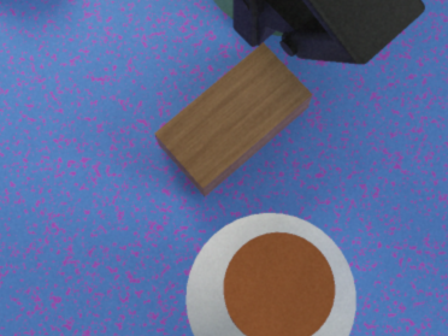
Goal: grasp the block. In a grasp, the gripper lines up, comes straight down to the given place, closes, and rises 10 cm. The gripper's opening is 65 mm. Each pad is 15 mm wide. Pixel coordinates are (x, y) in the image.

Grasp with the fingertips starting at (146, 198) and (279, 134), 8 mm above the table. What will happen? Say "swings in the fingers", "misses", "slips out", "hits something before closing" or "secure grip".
hits something before closing
